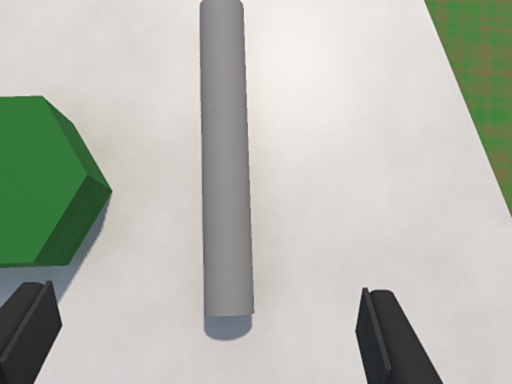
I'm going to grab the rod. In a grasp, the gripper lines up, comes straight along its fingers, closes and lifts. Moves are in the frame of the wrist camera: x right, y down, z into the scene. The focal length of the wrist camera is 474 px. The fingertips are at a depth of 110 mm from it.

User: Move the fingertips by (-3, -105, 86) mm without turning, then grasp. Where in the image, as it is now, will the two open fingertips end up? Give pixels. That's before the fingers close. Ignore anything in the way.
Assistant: (137, 1) and (306, 5)

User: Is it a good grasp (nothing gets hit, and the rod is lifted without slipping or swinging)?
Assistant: No.

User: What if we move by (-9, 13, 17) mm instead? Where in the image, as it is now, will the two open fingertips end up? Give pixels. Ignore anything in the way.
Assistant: (52, 338) and (313, 344)

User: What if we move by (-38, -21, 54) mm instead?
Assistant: (13, 204) and (215, 209)

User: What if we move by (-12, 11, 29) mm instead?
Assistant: (59, 315) and (296, 321)
